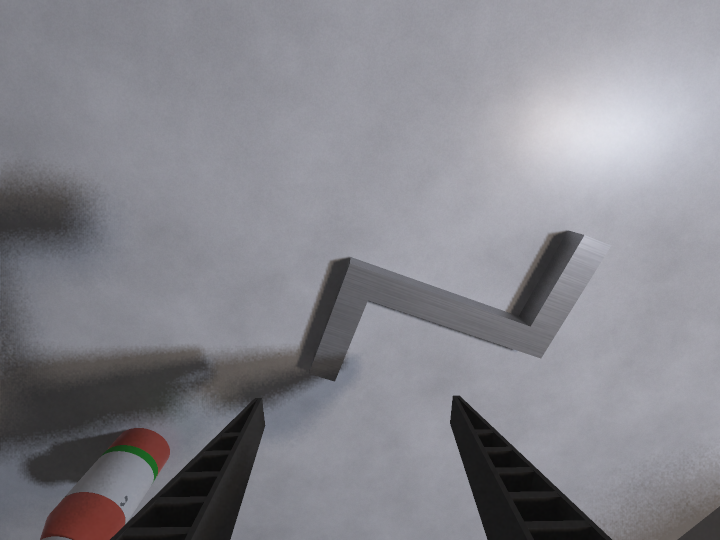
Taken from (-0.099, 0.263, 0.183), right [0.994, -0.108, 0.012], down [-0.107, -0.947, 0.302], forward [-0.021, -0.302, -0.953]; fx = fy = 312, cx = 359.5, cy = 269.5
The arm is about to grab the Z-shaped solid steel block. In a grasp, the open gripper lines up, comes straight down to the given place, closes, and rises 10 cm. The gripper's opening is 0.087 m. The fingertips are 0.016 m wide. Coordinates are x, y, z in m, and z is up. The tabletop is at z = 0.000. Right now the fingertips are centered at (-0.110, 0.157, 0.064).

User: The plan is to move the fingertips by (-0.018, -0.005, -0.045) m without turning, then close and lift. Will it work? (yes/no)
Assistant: no

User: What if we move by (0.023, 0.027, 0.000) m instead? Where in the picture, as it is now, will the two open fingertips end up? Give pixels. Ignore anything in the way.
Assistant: (304, 355) and (503, 353)

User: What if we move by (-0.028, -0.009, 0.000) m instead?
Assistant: (208, 433) and (392, 431)

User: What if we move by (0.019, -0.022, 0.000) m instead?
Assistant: (310, 444) and (490, 442)

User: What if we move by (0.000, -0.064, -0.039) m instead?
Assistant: (301, 447) and (435, 446)

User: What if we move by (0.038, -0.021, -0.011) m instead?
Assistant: (350, 421) and (518, 419)

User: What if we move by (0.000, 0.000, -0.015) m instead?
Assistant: (272, 389) and (442, 387)

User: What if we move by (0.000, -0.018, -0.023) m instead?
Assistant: (282, 407) and (439, 405)

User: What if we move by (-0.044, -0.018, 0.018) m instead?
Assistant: (160, 485) and (362, 482)
